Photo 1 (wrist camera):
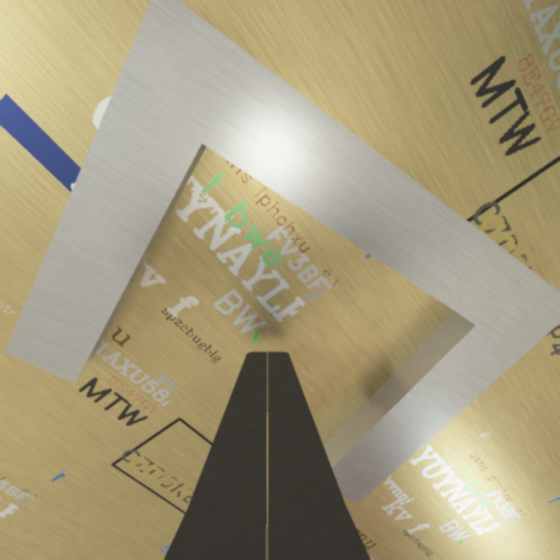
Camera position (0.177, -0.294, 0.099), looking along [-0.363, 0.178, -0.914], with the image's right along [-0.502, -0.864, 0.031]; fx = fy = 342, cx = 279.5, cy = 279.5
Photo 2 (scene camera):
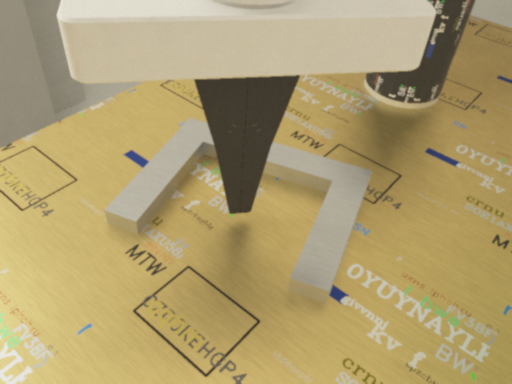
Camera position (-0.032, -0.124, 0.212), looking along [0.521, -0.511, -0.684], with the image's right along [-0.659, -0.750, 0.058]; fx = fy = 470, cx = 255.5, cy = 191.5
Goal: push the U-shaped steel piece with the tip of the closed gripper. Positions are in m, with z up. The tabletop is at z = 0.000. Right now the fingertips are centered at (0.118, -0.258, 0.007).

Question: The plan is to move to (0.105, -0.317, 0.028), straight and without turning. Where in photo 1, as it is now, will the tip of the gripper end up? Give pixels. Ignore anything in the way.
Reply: (490, 345)

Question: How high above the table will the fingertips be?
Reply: 0.028 m

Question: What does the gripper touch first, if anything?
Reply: Nothing

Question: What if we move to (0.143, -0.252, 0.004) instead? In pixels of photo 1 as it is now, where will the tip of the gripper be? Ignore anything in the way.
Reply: (210, 303)

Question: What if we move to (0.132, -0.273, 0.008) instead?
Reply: (285, 305)

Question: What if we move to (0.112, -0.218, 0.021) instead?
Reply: (168, 451)

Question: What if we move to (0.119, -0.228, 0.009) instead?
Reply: (189, 396)

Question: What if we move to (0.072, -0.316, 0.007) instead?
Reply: (478, 377)

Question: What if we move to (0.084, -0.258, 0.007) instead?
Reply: (315, 421)
